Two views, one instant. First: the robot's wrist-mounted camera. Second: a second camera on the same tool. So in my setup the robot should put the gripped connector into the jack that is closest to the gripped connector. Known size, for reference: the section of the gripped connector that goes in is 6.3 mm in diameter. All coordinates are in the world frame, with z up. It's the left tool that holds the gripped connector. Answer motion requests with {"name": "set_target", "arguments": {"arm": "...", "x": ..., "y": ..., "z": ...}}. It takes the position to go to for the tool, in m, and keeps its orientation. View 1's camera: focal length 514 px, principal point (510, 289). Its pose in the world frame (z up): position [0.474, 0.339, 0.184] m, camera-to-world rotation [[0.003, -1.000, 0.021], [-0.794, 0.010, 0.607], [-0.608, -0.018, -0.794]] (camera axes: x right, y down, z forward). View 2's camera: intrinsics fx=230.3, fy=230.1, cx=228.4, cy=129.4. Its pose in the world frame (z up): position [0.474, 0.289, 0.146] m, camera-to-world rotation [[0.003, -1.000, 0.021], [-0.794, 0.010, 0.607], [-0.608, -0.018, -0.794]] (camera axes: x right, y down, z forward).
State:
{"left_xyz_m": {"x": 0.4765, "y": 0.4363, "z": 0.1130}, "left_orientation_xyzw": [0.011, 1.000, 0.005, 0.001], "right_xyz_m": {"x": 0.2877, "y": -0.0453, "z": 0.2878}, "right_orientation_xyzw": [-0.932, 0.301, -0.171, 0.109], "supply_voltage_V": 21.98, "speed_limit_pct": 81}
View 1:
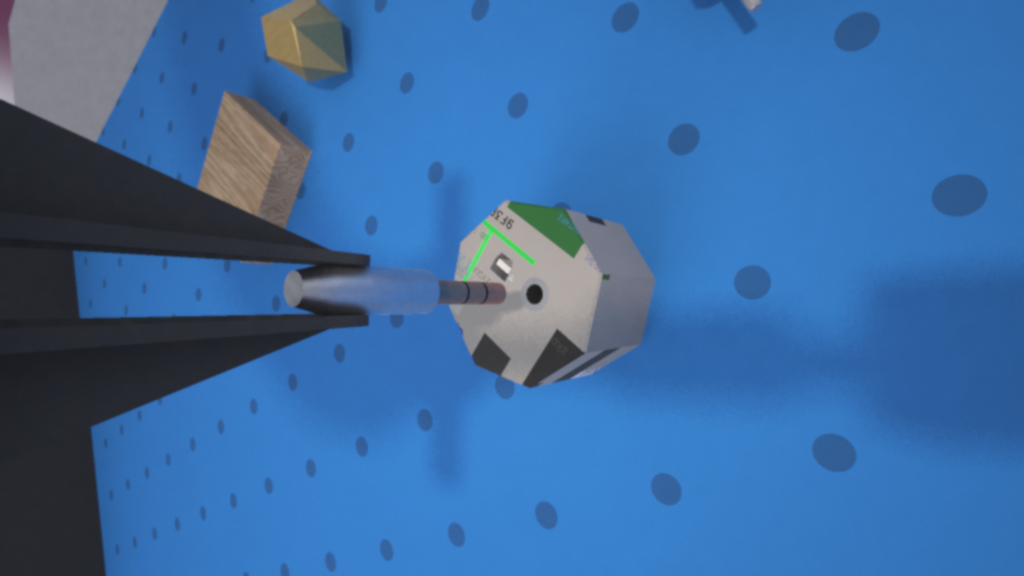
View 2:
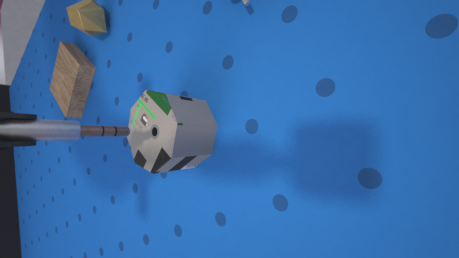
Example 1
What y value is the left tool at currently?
0.4363 m

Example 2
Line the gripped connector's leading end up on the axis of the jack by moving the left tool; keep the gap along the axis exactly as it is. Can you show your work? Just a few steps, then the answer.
Now at {"x": 0.4765, "y": 0.4363, "z": 0.1130}
Move by {"x": 0.0001, "y": 0.0030, "z": 0.0000}
x: 0.4765 + 0.0001 = 0.4766
y: 0.4363 + 0.0030 = 0.4393
z: 0.1130 + 0.0000 = 0.1130
So: {"name": "set_target", "arguments": {"arm": "left", "x": 0.4766, "y": 0.4393, "z": 0.1130}}

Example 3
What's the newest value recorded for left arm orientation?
[0.011, 1.000, 0.005, 0.001]

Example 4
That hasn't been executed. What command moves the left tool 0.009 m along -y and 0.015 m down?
{"name": "set_target", "arguments": {"arm": "left", "x": 0.4765, "y": 0.4273, "z": 0.0980}}
